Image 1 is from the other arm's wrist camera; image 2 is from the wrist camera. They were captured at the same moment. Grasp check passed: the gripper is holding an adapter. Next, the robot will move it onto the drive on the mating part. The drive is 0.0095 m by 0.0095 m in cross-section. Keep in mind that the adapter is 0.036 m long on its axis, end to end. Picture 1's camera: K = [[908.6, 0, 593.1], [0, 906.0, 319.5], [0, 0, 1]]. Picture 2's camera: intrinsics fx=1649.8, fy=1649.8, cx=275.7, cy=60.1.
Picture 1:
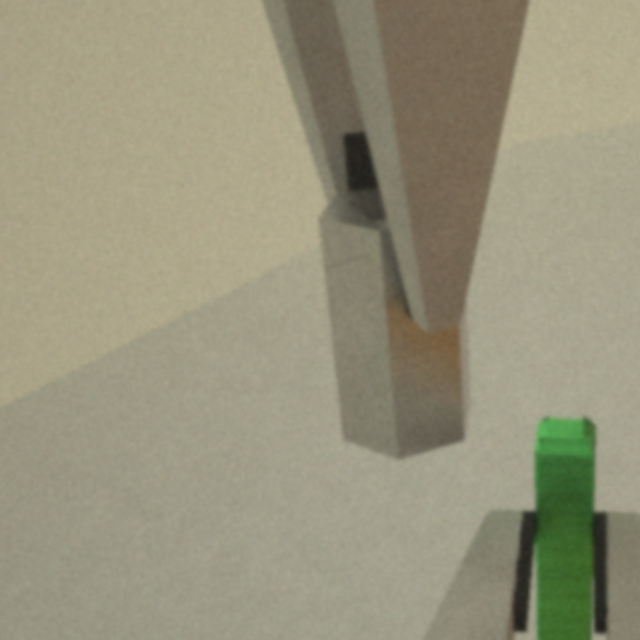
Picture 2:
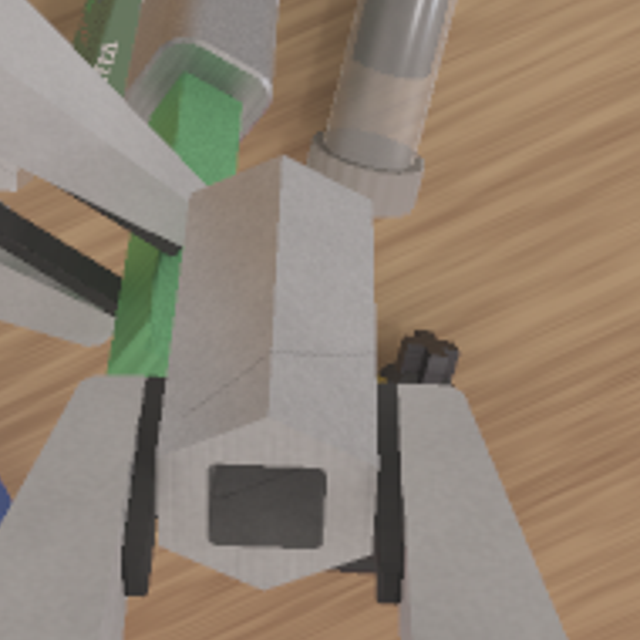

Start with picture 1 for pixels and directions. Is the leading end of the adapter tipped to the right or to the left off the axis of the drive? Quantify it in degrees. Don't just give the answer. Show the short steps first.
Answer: Leading end at (409, 423)
20 mm back along its center line: (400, 307)
If it were straight, that would be at (400, 307)
The difference has a component of 0.6 px to the right
At about 6.93 px/mm, that's 0.6 / 6.93 = 0.1 mm
Its tail end leans asin(0.1 / 20) = 0° that way
Answer: 0°

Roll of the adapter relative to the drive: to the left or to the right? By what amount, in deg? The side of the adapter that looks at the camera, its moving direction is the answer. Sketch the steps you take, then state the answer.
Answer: Across its leading end, its midline runs from (347, 440) to (467, 407)
Matched to the drive, that would run from (346, 422) to (472, 425)
So it's rolled about 32° to the right
Answer: 32° right

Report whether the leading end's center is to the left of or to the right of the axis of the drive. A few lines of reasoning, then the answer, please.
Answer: Leading end at (409, 423), drive at (566, 427)
Gap along the axis ≈ 0.5 mm
Pushed straight on, it lands at (409, 426)
Its miss has a component of 155.9 px to the left
Scale that way ≈ 6.42 px/mm
Offset = 155.9 / 6.42 = 24.3 mm
Answer: left
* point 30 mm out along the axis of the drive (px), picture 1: (566, 249)
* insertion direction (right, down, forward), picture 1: [-0.02, 0.90, 0.43]
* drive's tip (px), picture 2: (161, 379)
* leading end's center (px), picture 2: (280, 236)
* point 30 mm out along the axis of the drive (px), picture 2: (132, 605)
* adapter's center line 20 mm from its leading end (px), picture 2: (272, 375)
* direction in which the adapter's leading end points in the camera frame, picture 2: [0.04, -0.55, 0.84]
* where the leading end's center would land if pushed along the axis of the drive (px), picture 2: (280, 232)

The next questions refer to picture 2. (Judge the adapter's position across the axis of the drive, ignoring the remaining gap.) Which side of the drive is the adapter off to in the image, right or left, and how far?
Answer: Right, 11.0 mm

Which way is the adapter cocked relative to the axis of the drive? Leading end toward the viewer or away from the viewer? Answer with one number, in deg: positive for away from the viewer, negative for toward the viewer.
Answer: 0
